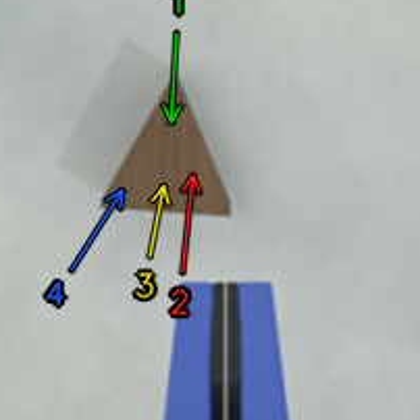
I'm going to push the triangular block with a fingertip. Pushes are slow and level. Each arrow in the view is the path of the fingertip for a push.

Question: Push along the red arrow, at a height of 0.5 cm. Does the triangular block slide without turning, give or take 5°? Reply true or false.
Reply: false
